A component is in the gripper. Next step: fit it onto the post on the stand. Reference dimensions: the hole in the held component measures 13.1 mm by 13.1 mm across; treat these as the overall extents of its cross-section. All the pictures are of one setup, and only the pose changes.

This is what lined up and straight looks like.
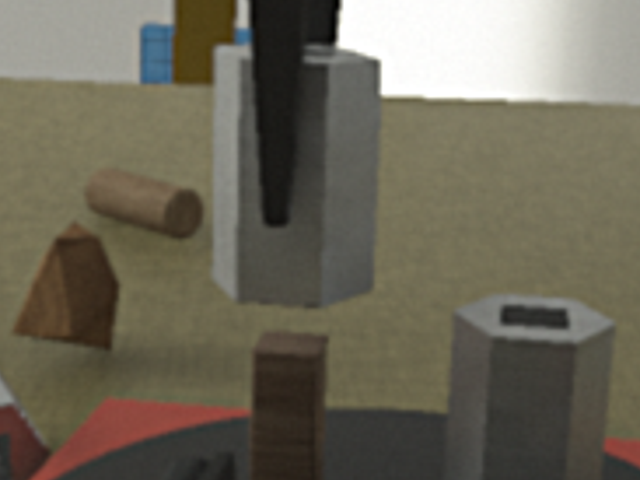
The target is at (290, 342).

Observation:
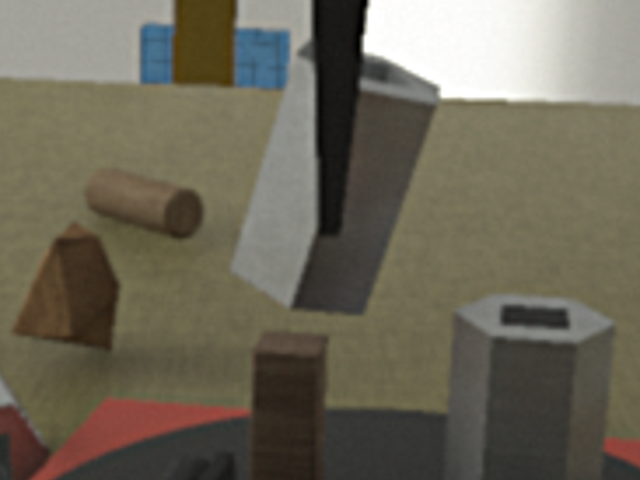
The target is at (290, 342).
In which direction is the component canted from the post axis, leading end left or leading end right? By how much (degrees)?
Left, 15 degrees

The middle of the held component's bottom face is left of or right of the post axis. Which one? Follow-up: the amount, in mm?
Right, 2.1 mm

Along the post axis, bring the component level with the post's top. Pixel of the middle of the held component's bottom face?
(302, 331)

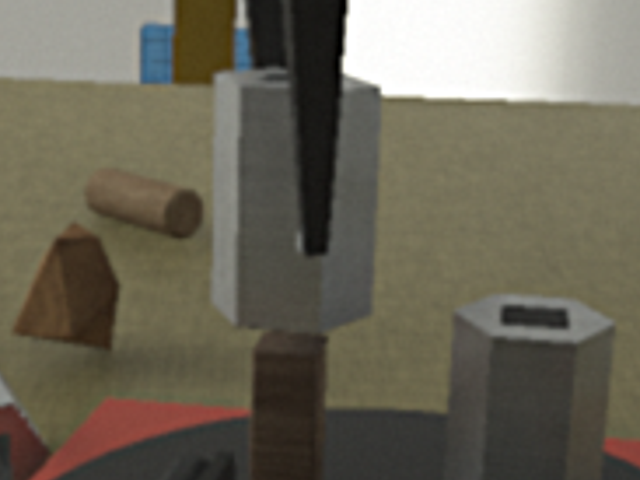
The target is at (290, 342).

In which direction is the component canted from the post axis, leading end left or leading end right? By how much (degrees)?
0 degrees

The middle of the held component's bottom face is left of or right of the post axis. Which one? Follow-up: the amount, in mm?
0.0 mm

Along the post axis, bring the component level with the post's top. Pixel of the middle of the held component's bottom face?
(290, 342)

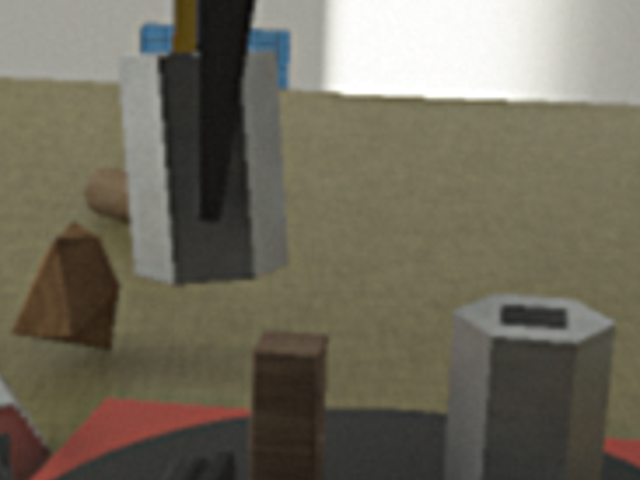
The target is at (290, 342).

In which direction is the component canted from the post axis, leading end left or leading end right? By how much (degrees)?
Right, 5 degrees

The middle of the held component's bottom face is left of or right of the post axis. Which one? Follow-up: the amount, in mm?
Left, 15.5 mm

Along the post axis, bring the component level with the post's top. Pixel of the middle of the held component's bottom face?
(212, 308)

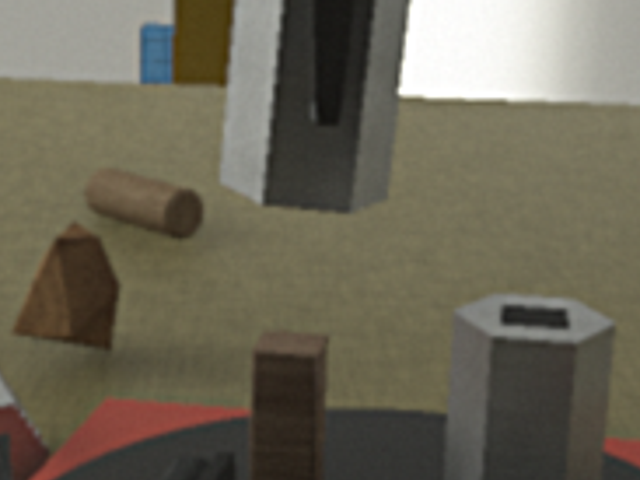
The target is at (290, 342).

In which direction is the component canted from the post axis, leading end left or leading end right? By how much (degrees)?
Left, 4 degrees

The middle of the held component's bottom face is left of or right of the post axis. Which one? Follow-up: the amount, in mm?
Right, 1.7 mm

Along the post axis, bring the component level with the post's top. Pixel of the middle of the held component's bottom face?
(299, 348)

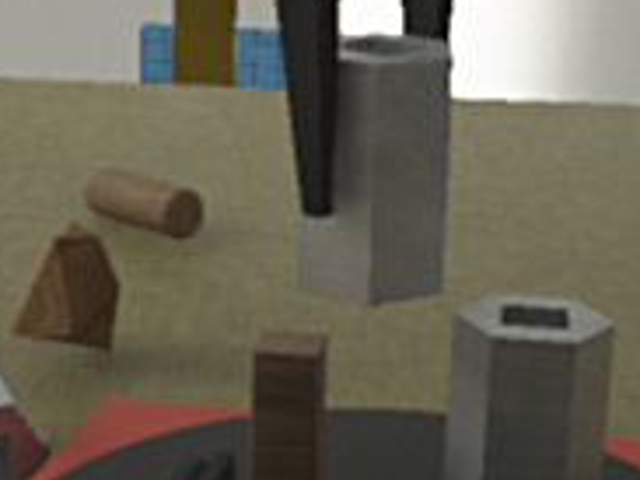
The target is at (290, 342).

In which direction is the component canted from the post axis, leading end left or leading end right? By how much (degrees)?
Right, 1 degree

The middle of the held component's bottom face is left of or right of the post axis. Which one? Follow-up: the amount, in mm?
Right, 15.0 mm

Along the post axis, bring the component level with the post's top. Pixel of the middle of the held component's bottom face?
(368, 346)

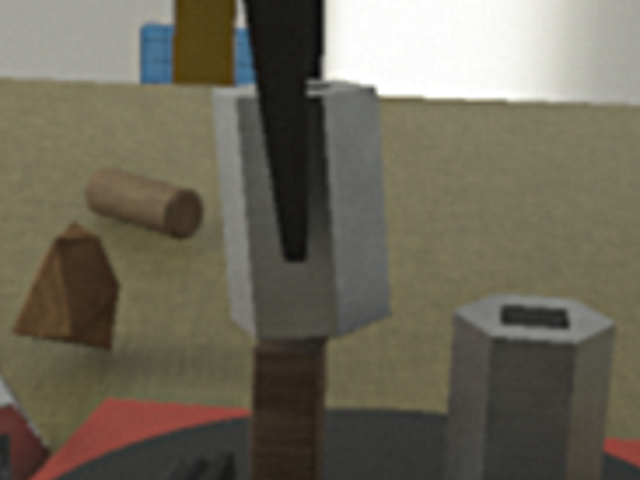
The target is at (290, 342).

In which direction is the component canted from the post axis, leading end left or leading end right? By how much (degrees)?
Right, 6 degrees

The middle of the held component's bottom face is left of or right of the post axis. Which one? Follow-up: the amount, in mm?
Right, 3.7 mm

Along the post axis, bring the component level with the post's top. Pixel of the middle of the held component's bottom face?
(310, 344)
